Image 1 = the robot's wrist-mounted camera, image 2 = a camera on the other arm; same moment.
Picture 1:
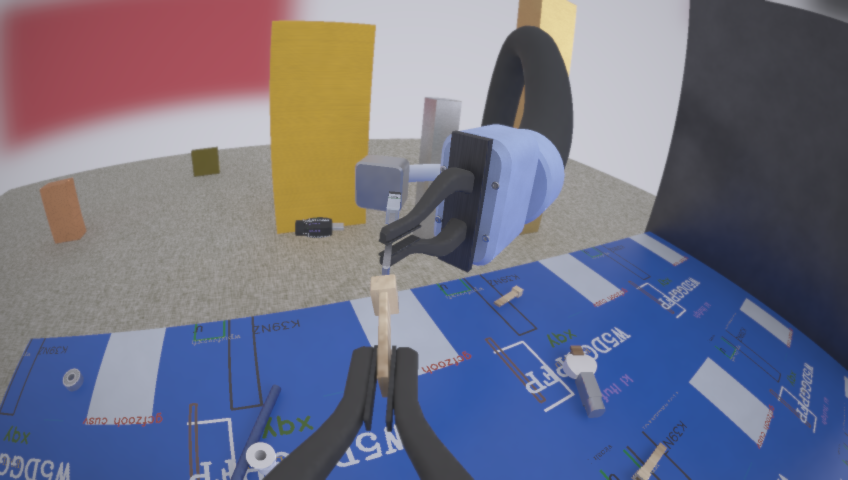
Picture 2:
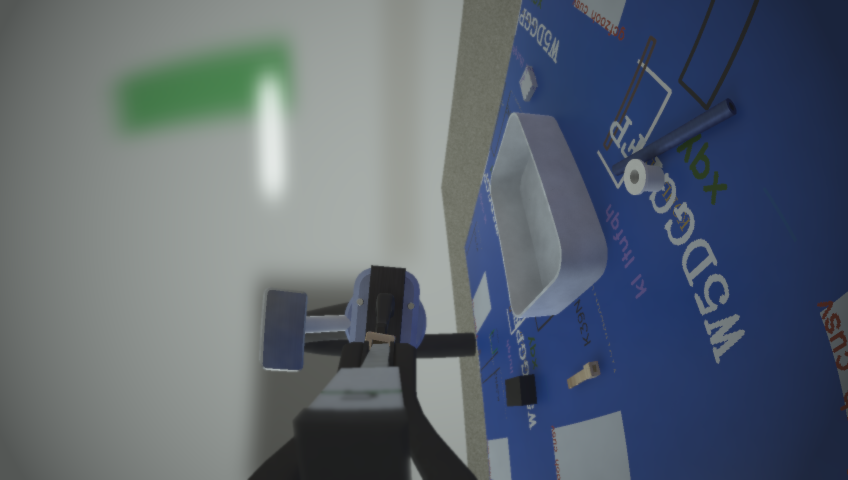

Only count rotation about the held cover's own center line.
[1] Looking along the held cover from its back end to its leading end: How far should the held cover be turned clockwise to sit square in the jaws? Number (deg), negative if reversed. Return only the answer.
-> 5
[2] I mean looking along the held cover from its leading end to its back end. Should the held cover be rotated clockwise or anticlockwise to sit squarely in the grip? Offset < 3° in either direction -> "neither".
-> Anticlockwise
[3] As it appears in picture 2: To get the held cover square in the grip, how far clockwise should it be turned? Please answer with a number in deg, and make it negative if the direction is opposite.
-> -5
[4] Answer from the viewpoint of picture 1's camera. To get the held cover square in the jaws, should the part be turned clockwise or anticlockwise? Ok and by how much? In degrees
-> 5° clockwise
